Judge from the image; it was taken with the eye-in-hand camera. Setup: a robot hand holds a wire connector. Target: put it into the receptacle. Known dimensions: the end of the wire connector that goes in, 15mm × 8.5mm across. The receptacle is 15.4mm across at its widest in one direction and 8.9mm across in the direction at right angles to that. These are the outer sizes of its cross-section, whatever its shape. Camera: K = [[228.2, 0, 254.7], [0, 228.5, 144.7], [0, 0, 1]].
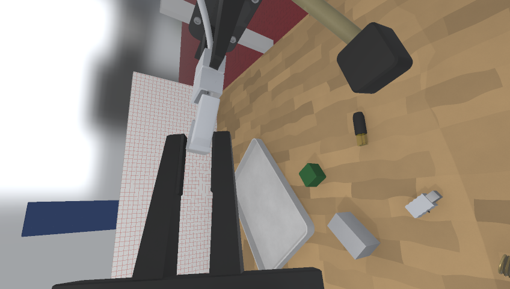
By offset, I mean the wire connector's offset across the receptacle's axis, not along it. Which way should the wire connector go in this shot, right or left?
It should go left.
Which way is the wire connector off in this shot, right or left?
It's off to the right.
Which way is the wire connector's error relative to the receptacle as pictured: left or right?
Right
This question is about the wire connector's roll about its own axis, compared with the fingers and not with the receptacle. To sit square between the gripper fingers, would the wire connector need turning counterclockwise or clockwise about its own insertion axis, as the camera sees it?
Counterclockwise
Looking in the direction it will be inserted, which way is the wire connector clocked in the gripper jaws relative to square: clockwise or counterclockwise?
Clockwise
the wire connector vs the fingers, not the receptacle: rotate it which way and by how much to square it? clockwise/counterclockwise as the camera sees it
counterclockwise, 22°
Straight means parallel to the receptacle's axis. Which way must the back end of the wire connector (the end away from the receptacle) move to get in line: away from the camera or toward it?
Toward it
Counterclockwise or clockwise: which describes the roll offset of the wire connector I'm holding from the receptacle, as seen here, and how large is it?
Counterclockwise, 7°.
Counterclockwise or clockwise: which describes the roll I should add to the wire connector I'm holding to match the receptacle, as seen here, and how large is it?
Clockwise, 7°.
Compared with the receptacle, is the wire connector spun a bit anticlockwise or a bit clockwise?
anticlockwise
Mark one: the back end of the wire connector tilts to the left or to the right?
left
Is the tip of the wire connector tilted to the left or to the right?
The tip is tilted to the right.
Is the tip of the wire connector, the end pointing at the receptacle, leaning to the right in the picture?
Yes
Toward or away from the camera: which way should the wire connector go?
Away from the camera
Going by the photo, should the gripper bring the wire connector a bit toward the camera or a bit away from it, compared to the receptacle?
A bit away from the camera, 5 mm.
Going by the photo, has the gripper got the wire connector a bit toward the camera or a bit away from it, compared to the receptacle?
A bit toward the camera, 5 mm.
